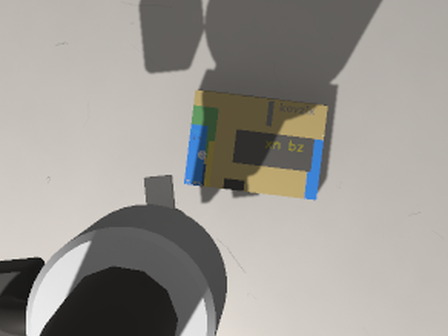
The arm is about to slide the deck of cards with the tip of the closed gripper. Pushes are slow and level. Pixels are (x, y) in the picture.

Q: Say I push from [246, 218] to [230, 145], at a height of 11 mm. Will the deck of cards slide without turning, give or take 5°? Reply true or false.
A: false
